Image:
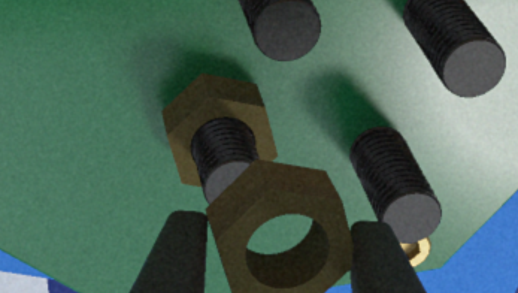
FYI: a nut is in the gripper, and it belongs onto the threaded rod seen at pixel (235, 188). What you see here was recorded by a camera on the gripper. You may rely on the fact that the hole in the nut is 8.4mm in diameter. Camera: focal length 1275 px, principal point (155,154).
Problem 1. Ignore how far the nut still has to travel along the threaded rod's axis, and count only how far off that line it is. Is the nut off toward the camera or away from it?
toward
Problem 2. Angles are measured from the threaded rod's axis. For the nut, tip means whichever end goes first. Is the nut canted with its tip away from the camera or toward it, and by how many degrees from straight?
Tip away from the camera, 3°
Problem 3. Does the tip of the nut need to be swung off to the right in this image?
Yes.
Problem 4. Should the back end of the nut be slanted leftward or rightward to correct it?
It should be slanted leftward.
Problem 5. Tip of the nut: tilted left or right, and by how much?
Left by 3°
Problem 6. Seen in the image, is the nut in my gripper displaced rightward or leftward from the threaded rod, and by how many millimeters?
Rightward, 3.0 mm
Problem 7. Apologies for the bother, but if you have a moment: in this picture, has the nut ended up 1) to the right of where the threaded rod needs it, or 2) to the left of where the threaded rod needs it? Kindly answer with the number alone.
1
